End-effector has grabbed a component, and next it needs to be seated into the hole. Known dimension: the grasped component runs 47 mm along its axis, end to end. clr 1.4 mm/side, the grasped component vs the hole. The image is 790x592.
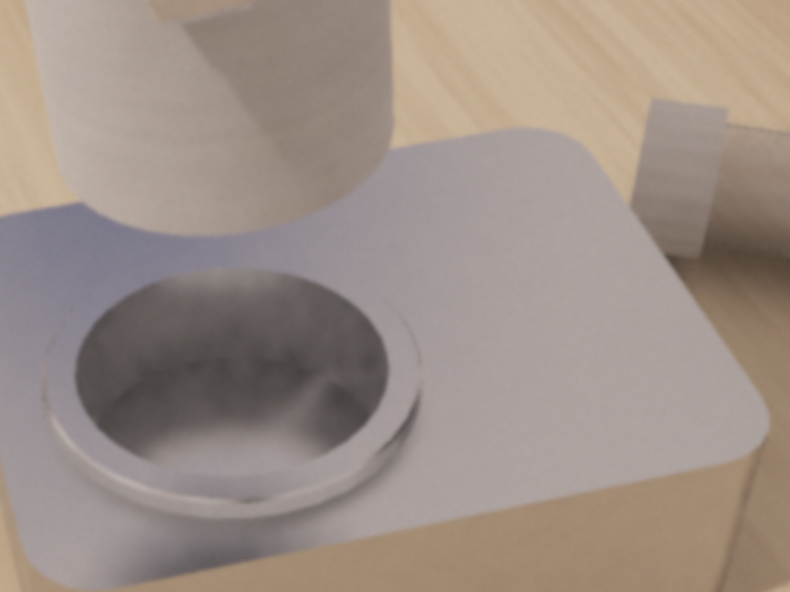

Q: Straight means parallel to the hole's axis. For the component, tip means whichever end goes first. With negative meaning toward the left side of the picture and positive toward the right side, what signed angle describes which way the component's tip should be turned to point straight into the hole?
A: -4°
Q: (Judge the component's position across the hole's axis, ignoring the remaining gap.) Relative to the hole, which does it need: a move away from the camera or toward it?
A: away
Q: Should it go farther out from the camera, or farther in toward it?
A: Farther out from the camera, 5 mm.
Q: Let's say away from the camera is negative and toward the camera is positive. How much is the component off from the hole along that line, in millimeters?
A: +5 mm
